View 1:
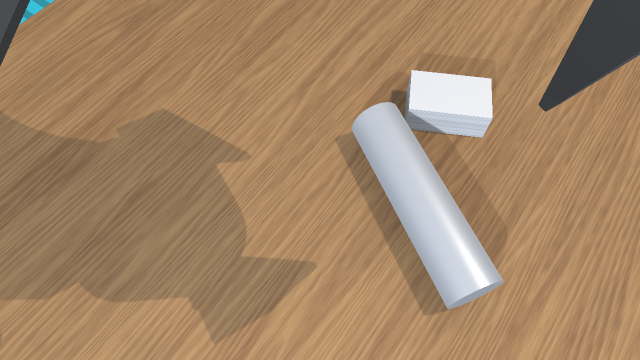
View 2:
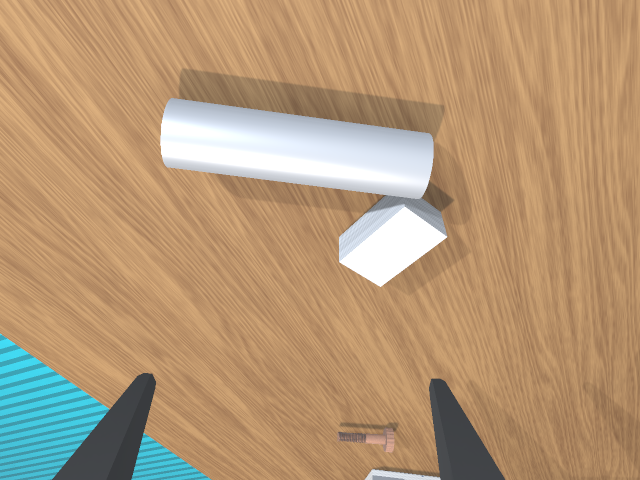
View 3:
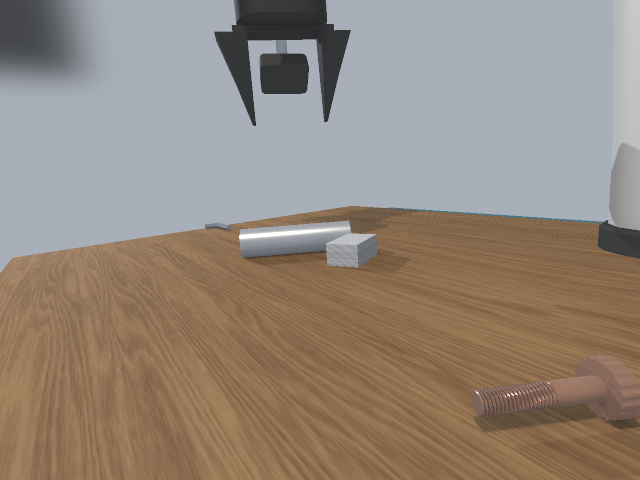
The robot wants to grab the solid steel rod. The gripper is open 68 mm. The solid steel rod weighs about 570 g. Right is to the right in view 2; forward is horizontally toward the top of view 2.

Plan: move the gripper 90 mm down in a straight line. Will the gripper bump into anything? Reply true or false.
false
